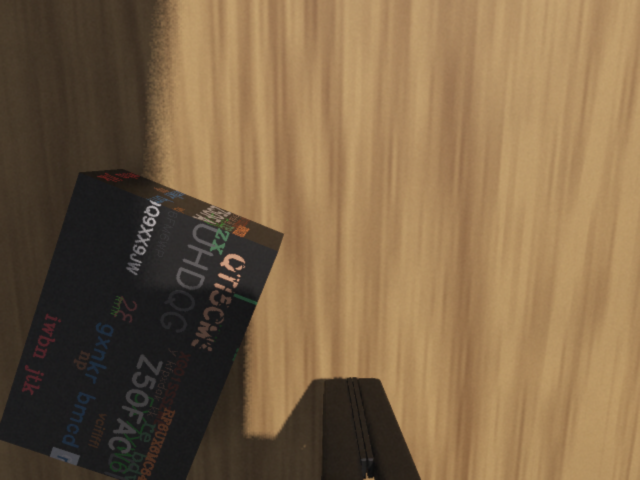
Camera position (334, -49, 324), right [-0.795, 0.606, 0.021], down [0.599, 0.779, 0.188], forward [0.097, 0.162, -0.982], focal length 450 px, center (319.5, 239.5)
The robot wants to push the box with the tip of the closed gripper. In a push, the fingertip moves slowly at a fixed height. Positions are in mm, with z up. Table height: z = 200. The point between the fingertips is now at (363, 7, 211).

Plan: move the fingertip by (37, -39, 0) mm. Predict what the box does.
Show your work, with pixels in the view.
The push goes from (351, 384) to (154, 356).
In the view, it goes mostly left.
The center of mass is at (149, 329).
The push's line passes below the center of mass.
Pushing left, below the center of mass, turns it clockwise.
Answer: It slides, and turns clockwise by about 25° (seen from above).
